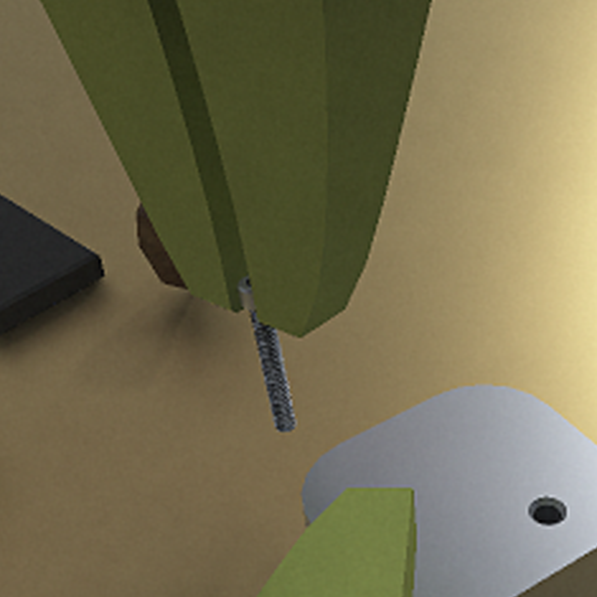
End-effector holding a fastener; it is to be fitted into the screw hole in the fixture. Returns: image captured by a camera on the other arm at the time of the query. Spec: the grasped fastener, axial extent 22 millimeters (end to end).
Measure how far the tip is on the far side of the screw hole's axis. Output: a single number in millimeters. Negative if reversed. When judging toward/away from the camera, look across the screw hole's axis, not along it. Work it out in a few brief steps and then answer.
Tip at (285, 426), screw hole at (547, 511)
Gap along the axis ≈ 0.3 mm
Pushed straight in, it lands at (286, 428)
Its miss has a component of 91.4 px away from the camera
Scale that way ≈ 5.28 px/mm
Offset = 91.4 / 5.28 = 17.3 mm
Final answer: +17.3
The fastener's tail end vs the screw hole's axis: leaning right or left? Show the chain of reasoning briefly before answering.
Tip at (285, 426)
10 mm back along its center line: (272, 365)
If it were straight, that would be at (277, 369)
The difference has a component of 5.4 px left
At about 7.73 px/mm, that's 5.4 / 7.73 = 0.7 mm
Its tail end leans asin(0.7 / 10) = 4° that way, so its tip points right
Final answer: left
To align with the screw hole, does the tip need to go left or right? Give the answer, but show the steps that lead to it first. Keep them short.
Tip at (285, 426), screw hole at (547, 511)
Gap along the axis ≈ 0.3 mm
Pushed straight in, it lands at (286, 428)
Its miss has a component of 257.9 px left
Scale that way ≈ 7.52 px/mm
Offset = 257.9 / 7.52 = 34.3 mm
Final answer: right
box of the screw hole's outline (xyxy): [533, 501, 561, 521]
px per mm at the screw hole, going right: 7.7
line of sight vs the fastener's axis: 55 degrees
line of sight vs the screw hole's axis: 44 degrees
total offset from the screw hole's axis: 38.4 mm
